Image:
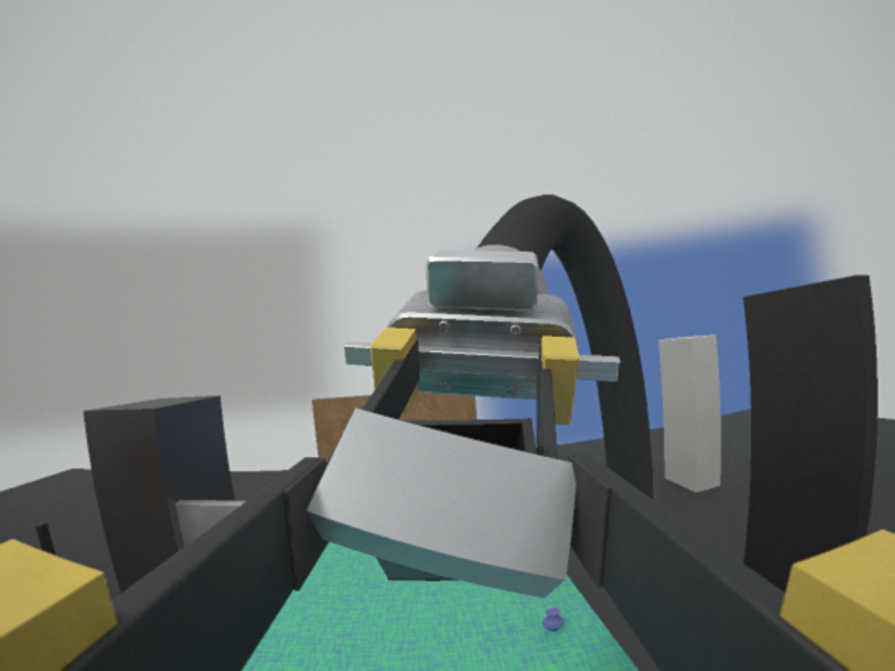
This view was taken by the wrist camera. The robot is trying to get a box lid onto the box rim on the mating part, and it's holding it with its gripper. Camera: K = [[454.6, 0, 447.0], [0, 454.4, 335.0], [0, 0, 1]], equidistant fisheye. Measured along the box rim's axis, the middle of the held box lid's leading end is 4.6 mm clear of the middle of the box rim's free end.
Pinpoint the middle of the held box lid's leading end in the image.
[444, 519]
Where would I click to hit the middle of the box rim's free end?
[445, 458]
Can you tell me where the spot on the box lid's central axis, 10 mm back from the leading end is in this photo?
[448, 501]
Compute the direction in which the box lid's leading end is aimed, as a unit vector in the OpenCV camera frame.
[-0.10, 0.73, 0.68]
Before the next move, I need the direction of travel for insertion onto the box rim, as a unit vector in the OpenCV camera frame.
[0.00, 0.68, 0.73]
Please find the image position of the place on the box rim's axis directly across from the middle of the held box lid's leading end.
[444, 450]
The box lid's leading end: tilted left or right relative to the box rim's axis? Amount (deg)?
6 degrees left
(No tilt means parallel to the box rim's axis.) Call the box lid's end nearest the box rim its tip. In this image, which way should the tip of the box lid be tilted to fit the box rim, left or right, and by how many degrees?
Right, 6 degrees
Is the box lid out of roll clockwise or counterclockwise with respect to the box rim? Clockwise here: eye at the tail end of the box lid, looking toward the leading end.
Clockwise
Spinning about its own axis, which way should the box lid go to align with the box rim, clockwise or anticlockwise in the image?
It should go anticlockwise.
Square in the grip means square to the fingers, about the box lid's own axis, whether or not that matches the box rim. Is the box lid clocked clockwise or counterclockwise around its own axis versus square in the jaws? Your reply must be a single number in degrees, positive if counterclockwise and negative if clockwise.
-15
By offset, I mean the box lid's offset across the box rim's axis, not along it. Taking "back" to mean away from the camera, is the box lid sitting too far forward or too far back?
too far forward
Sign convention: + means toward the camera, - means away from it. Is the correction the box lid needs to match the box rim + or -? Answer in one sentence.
The correction is -.
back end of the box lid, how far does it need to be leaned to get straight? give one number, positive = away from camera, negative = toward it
-4°
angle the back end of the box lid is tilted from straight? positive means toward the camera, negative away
-4°
